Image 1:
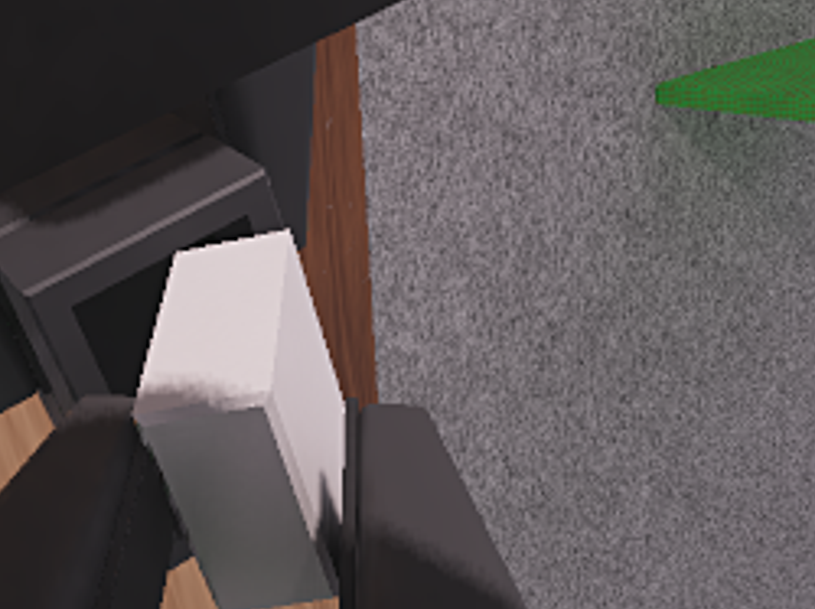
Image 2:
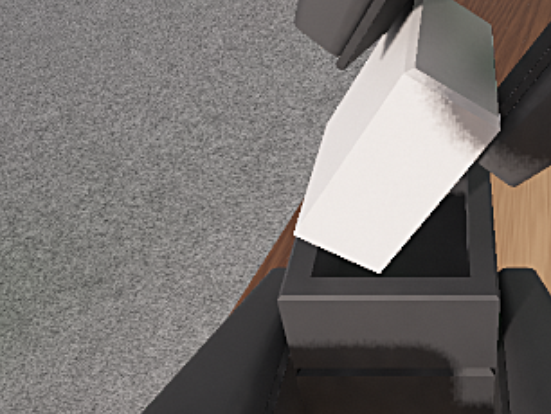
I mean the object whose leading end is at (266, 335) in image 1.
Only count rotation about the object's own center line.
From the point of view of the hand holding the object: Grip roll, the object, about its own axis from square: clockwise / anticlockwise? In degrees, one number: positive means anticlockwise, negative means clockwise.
15
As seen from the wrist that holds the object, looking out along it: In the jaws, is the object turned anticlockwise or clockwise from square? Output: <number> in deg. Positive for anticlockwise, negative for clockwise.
15
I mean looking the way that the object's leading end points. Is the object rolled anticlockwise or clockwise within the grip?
anticlockwise
